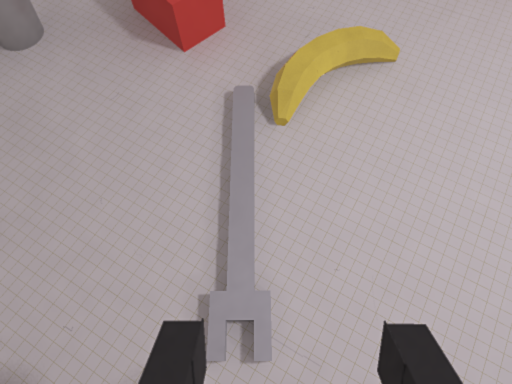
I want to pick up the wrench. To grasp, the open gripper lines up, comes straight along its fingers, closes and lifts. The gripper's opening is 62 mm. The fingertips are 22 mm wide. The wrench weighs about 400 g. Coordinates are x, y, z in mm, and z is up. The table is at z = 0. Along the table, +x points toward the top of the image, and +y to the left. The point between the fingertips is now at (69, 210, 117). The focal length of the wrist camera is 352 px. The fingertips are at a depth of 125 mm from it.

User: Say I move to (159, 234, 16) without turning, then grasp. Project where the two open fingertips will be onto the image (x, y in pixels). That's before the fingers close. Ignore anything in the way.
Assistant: (200, 215) and (285, 215)

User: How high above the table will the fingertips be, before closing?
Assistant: 16 mm

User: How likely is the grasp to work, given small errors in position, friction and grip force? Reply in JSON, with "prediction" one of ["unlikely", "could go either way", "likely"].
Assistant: {"prediction": "likely"}

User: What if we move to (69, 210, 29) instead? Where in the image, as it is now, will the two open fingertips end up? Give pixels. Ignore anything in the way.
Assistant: (228, 350) and (334, 352)
